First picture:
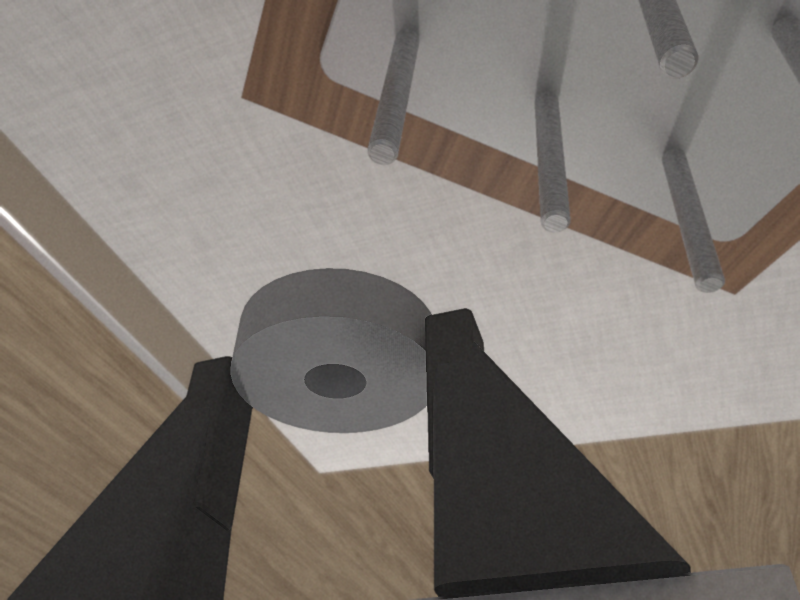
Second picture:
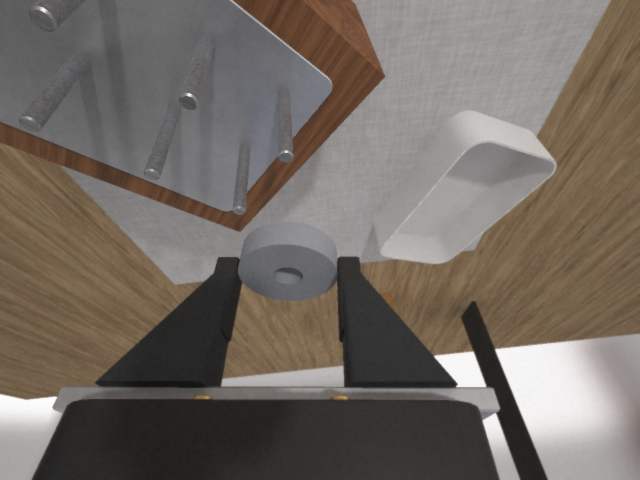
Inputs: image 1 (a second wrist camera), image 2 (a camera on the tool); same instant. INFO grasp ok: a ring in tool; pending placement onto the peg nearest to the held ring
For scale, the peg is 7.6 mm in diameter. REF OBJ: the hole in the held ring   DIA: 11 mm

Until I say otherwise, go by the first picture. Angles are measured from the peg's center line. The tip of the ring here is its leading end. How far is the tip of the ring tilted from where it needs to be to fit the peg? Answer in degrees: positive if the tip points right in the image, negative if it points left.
-6°
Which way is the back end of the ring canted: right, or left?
It's canted right.
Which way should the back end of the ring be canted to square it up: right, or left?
It should be canted left.
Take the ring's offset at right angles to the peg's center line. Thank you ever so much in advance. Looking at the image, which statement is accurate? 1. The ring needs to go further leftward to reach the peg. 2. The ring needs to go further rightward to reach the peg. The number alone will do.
2
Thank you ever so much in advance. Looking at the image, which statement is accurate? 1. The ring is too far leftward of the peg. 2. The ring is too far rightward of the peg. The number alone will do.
1
